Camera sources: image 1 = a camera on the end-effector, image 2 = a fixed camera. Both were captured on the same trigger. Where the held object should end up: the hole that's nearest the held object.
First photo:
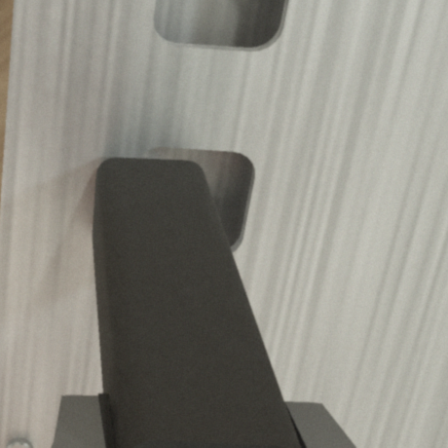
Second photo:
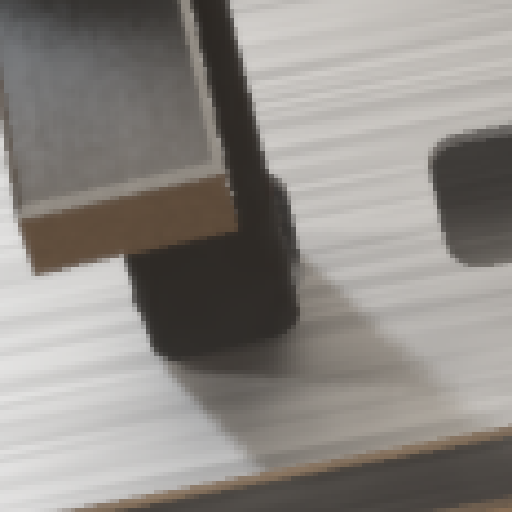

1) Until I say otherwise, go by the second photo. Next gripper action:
Twist the held object 2 degrees clockwise, as seen from its back end. Move the held object 6.1 mm to the far side. Then push it straight in.
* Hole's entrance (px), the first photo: (189, 204)
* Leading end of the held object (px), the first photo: (147, 207)
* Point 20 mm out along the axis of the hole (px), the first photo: (214, 279)
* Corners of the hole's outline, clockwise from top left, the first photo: (136, 145), (259, 153), (239, 259), (123, 252)
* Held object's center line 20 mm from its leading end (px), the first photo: (161, 281)
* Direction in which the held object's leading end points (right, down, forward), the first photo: [0.05, -0.40, 0.91]
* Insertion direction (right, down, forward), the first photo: [0.02, -0.43, 0.90]
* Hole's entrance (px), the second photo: (212, 247)
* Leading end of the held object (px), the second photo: (216, 284)
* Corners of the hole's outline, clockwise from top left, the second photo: (119, 195), (283, 165), (308, 300), (137, 332)
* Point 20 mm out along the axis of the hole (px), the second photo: (184, 119)
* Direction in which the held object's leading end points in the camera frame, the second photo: [0.10, 0.63, 0.77]
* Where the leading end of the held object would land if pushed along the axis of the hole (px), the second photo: (219, 298)
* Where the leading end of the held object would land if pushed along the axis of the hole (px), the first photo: (145, 200)
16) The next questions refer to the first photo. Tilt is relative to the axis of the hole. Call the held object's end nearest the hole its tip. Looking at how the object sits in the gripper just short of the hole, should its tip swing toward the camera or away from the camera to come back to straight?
Its tip should swing 2° toward the camera.
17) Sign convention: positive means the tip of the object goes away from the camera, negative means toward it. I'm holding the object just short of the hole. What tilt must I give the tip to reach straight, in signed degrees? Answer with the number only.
-2
